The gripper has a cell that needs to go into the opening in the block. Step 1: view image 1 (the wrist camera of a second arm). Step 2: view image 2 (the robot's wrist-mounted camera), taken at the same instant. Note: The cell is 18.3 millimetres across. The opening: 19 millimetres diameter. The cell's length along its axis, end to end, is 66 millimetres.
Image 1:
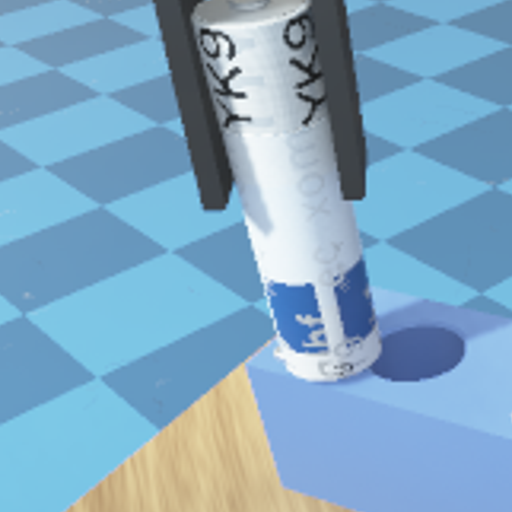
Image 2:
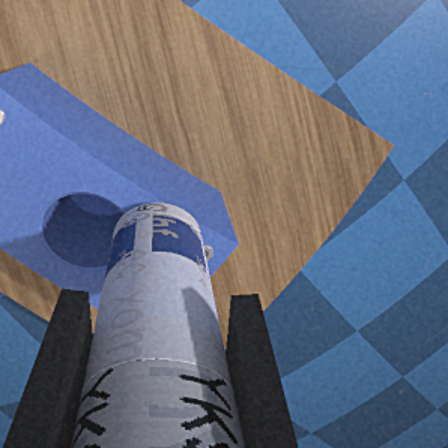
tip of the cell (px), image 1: (333, 353)
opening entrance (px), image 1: (416, 349)
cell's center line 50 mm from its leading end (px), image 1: (273, 99)
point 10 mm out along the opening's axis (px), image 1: (408, 305)
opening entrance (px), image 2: (84, 233)
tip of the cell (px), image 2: (157, 239)
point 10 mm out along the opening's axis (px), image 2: (77, 256)
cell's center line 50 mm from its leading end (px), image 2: (158, 417)
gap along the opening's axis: 2 mm
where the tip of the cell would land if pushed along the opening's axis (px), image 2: (157, 236)
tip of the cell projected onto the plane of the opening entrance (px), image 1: (335, 360)
